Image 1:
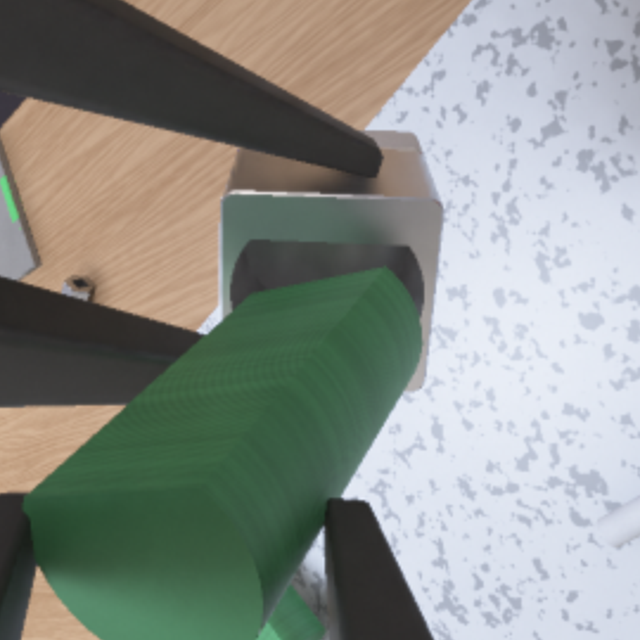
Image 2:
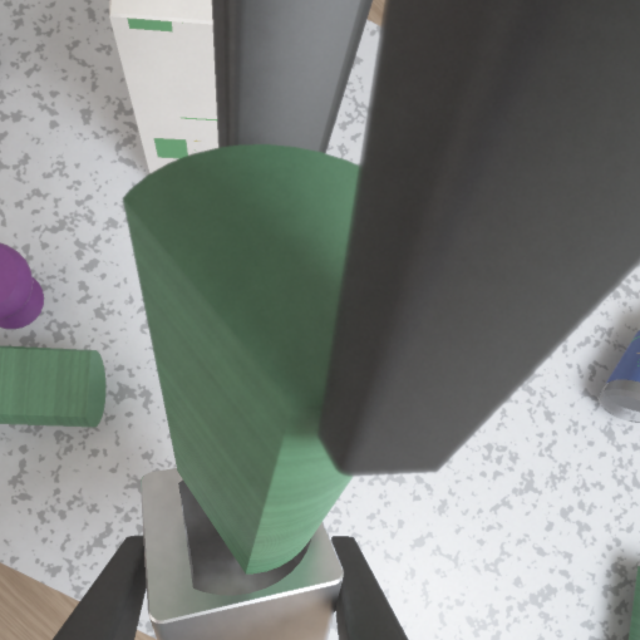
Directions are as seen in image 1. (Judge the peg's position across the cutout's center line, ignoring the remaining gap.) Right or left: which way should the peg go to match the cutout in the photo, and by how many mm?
Left, 1 mm

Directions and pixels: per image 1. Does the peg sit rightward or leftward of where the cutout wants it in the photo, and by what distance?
Rightward, 1 mm

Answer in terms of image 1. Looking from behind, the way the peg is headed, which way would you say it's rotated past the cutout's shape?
Counterclockwise.

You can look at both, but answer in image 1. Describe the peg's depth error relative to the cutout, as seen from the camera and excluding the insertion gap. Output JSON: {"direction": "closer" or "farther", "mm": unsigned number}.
{"direction": "farther", "mm": 3}

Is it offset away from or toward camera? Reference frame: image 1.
Away

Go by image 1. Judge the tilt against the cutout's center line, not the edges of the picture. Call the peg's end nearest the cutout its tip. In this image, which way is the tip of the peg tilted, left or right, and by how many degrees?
Right, 21 degrees

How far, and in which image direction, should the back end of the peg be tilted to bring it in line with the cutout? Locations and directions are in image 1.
21° to the right
